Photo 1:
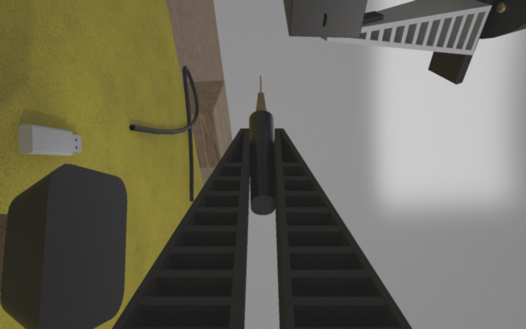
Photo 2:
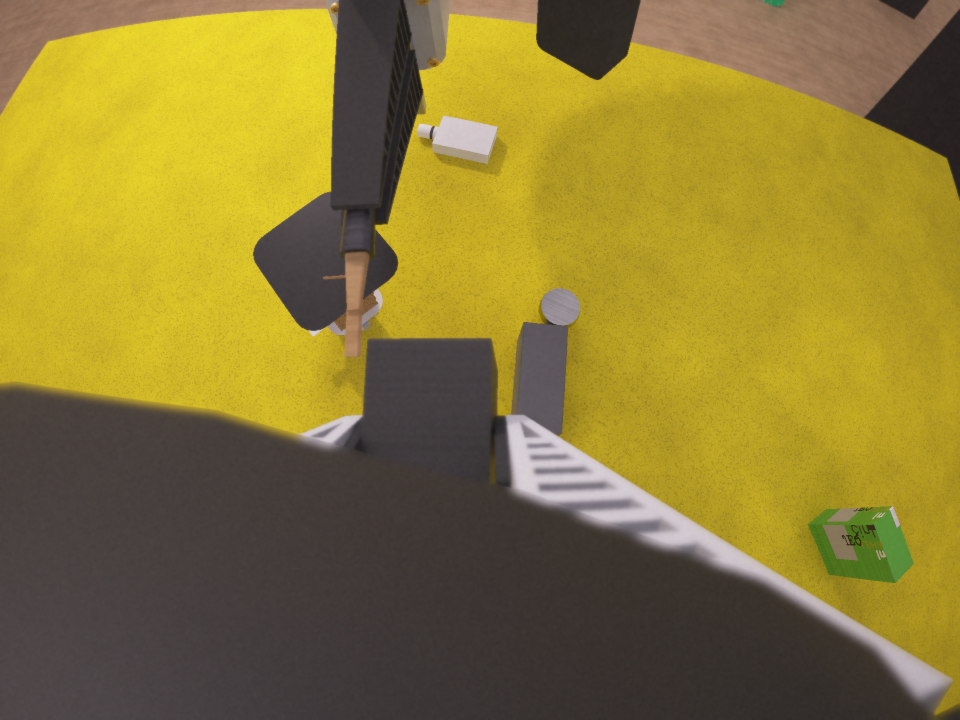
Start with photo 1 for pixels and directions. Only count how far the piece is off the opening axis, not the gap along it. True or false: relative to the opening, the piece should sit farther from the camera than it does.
False
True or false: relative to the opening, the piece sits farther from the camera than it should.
True
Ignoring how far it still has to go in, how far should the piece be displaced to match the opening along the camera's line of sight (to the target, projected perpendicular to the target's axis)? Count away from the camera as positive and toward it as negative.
-16.8 mm
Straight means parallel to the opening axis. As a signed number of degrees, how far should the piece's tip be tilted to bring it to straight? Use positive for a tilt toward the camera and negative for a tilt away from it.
-2°
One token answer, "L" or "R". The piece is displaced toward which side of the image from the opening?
L
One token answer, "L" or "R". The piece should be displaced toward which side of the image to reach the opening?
R
